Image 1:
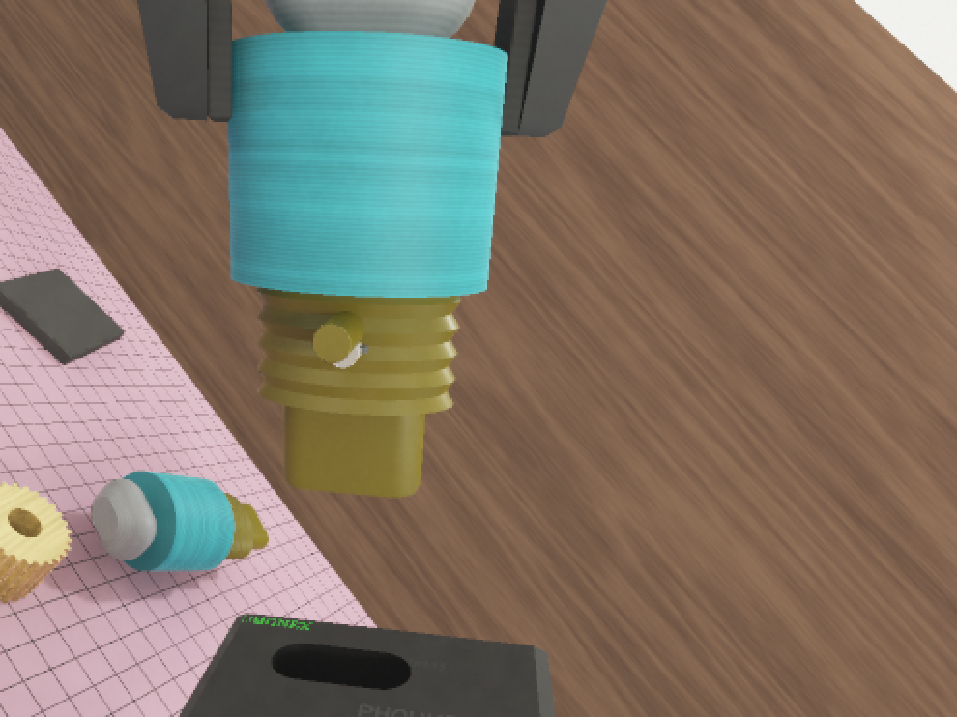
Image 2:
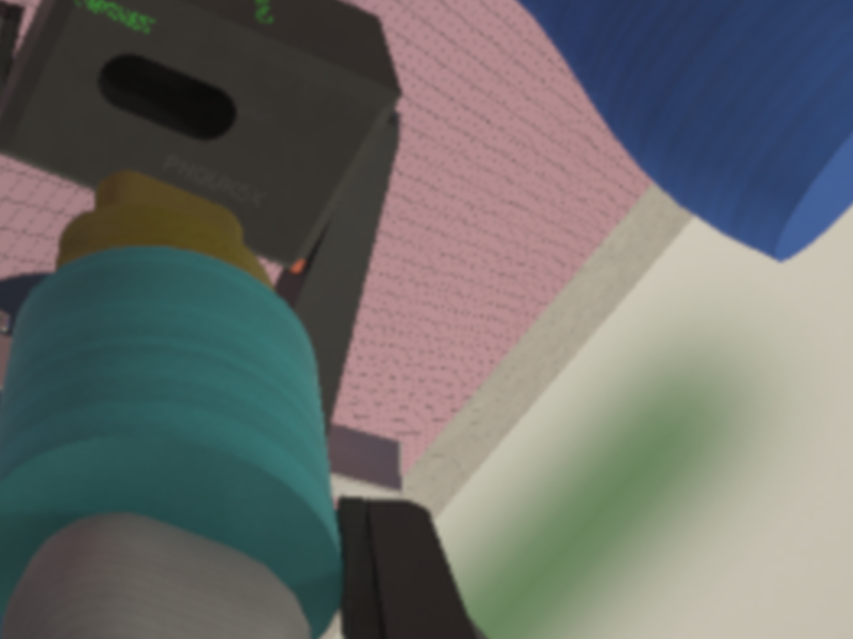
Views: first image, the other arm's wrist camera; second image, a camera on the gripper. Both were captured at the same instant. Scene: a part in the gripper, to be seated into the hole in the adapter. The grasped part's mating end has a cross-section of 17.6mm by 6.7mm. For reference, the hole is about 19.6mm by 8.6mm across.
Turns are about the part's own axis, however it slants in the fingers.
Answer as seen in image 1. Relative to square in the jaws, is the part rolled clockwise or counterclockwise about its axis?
clockwise

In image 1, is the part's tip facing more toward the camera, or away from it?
away
